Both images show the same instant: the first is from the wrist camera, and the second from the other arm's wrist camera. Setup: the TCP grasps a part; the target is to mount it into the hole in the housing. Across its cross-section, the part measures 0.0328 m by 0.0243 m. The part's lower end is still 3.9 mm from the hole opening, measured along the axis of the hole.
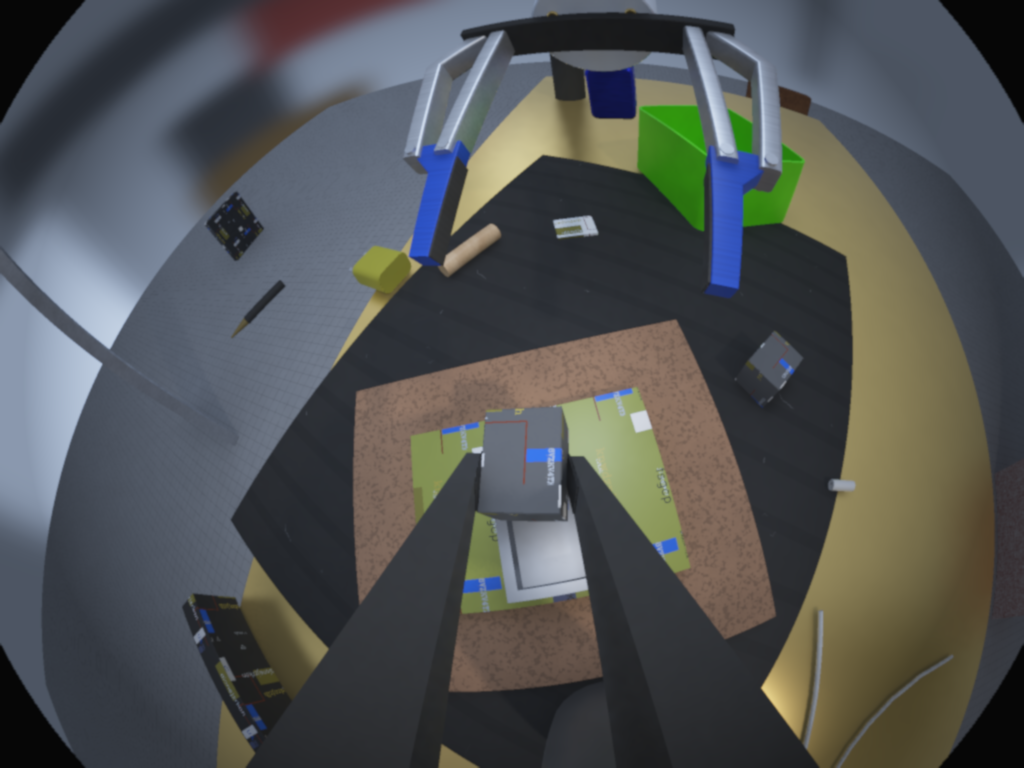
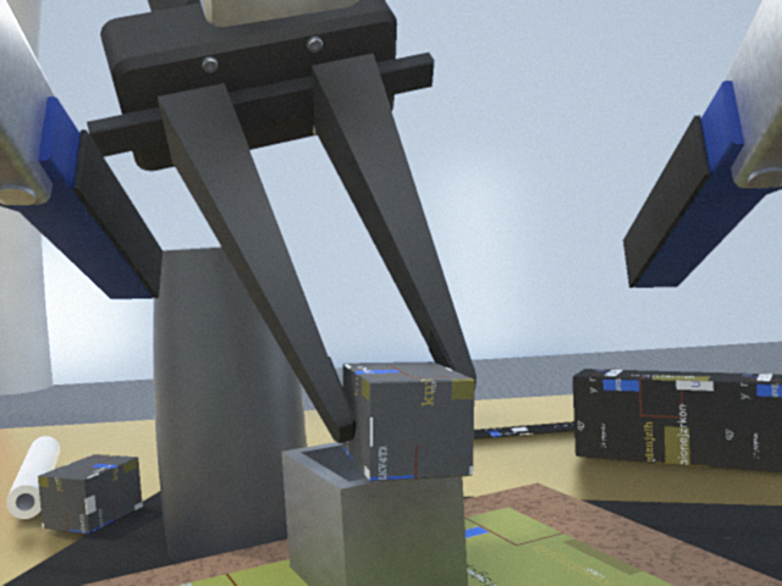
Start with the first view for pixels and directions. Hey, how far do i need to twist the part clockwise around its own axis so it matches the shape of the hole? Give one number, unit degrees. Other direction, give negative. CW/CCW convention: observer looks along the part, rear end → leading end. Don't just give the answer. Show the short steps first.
Across its leading end, its midline runs from x=501, y=475 to x=568, y=474
Matched to the hole, that would run from x=501, y=482 to x=568, y=467
So it's rolled about 12° clockwise
Answer: -12

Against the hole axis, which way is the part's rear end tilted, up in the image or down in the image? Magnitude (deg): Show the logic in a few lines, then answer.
Leading end at x=534, y=475
20 mm back along its center line: x=522, y=460
If it were straight, that would be at x=527, y=459
The difference has a component of 0.7 px down in the image
At about 3.18 px/mm, that's 0.7 / 3.18 = 0.2 mm
Its rear end leans asin(0.2 / 20) = 1° that way, so its leading end points up in the image
Answer: down, 1 degree

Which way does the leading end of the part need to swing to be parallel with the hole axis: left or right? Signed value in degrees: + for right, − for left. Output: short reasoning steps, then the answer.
Leading end at x=534, y=475
20 mm back along its center line: x=522, y=460
If it were straight, that would be at x=527, y=459
The difference has a component of 5.2 px left
At about 3.31 px/mm, that's 5.2 / 3.31 = 1.6 mm
Its rear end leans asin(1.6 / 20) = 5° that way, so its leading end points right
Answer: -5

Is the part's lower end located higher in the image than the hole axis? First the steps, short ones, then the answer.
Leading end at x=534, y=475, hole at x=546, y=537
Gap along the axis ≈ 3.9 mm
Pushed straight in, it lands at x=535, y=477
Its miss has a component of 60.0 px up in the image
Scale that way ≈ 2.75 px/mm
Offset = 60.0 / 2.75 = 21.8 mm
Answer: yes

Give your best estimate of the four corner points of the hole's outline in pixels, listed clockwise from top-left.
x=502, y=497, x=572, y=483, x=592, y=577, x=517, y=590

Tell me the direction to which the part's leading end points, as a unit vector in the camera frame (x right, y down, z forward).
[0.24, 0.45, 0.86]

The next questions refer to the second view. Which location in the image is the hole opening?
x=367, y=457

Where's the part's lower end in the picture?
x=403, y=461

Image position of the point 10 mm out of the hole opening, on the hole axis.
x=364, y=421

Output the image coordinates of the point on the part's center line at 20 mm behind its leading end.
x=404, y=380

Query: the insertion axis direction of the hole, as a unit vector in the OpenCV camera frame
[0.06, 0.99, 0.09]

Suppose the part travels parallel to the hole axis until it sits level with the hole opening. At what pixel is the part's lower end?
x=404, y=477

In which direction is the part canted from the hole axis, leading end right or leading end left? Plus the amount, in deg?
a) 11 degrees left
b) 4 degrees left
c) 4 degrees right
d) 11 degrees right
b

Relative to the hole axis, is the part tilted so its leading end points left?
yes
